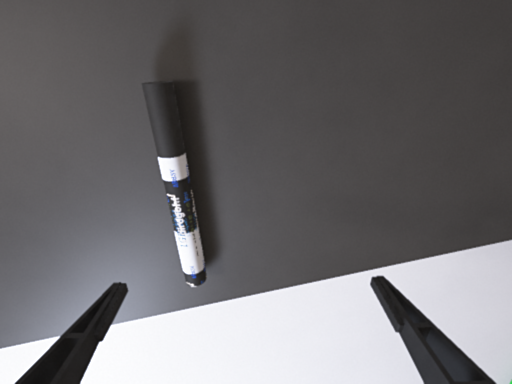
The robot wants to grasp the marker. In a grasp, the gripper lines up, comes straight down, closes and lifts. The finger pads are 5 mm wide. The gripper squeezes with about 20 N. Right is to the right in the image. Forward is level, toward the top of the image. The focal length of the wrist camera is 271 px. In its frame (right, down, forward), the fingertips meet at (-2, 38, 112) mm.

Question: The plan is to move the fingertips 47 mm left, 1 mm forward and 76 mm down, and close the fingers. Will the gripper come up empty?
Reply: No.

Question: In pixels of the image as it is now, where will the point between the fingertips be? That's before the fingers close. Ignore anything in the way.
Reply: (177, 197)

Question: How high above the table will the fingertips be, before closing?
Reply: 6 mm

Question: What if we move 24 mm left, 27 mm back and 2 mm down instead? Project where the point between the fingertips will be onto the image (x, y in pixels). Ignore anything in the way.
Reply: (198, 324)

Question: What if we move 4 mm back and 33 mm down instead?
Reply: (249, 241)

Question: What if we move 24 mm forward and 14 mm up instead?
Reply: (250, 260)

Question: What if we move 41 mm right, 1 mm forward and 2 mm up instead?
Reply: (350, 282)

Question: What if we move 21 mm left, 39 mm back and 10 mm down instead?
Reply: (210, 325)

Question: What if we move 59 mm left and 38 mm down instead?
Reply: (137, 232)

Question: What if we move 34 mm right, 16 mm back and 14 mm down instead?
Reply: (320, 284)
